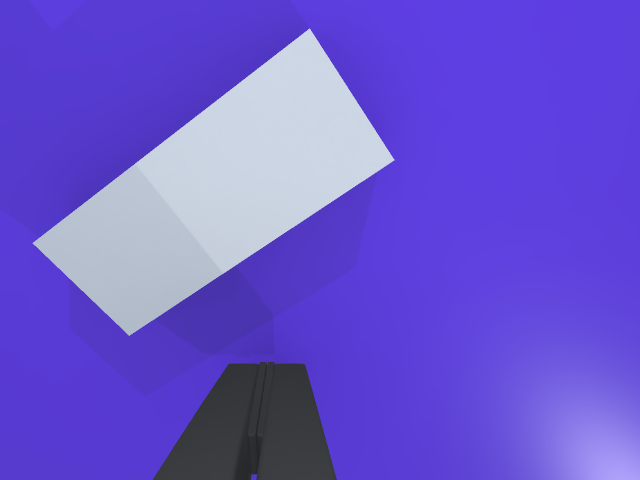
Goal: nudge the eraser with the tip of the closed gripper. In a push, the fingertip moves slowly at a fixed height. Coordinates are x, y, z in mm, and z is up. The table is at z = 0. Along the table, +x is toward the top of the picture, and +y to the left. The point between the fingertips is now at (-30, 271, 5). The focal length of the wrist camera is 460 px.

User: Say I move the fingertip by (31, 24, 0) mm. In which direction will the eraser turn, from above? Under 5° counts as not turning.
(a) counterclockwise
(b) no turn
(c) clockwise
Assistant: c

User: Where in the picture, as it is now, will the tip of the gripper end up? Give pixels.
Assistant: (133, 249)
